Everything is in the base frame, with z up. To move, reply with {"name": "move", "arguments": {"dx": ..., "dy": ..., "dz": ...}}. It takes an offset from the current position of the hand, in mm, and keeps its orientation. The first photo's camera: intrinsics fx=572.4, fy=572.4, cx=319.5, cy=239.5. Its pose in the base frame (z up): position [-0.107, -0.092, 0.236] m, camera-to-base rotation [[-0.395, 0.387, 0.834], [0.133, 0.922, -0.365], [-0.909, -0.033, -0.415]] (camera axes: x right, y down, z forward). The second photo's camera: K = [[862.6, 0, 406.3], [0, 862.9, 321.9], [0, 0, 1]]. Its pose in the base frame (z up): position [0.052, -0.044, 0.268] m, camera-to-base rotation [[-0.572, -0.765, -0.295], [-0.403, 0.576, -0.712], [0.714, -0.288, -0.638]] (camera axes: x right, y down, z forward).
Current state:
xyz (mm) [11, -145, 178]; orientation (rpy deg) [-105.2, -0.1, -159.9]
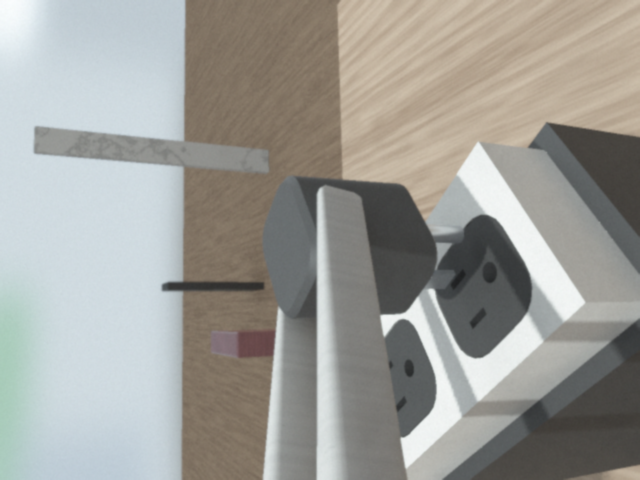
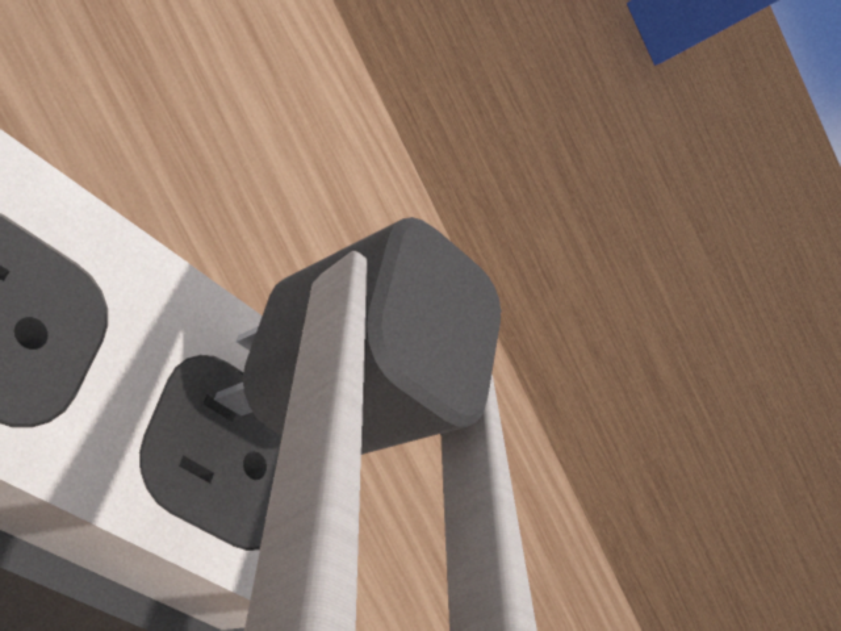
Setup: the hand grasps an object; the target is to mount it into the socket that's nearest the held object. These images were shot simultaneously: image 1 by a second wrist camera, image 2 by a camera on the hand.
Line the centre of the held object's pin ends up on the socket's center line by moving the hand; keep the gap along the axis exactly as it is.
{"name": "move", "arguments": {"dx": -4, "dy": 12, "dz": 0}}
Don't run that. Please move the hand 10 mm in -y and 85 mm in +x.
{"name": "move", "arguments": {"dx": 85, "dy": -10, "dz": 0}}
